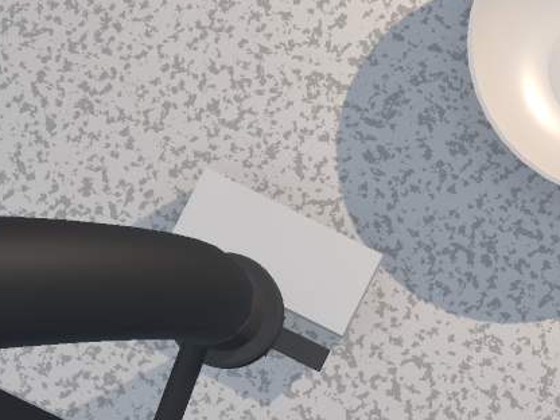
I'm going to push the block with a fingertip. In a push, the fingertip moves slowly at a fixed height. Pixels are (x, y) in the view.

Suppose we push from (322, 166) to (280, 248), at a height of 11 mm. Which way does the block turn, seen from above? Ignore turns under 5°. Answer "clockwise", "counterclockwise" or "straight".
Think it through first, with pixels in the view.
In the view, it goes mostly down.
The center of mass is at (275, 254).
The push's line passes through the center of mass.
Pushing down, through the center of mass, slides it with almost no turn.
Answer: straight
